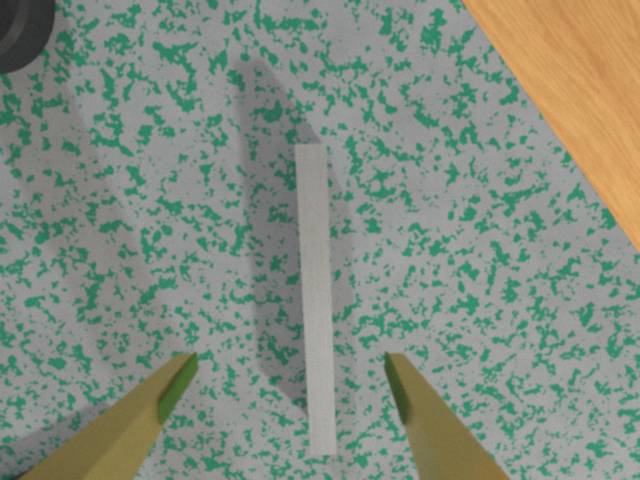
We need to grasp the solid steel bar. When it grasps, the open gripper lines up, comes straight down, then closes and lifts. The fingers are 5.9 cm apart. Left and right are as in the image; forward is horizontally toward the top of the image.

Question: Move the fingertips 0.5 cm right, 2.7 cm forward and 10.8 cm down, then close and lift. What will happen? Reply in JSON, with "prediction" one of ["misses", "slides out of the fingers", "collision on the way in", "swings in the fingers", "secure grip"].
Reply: {"prediction": "swings in the fingers"}

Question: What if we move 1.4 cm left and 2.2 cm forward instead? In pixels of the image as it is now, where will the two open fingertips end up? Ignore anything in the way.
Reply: (147, 294) and (341, 294)

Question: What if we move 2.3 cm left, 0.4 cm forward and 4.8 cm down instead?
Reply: (188, 294) and (315, 294)
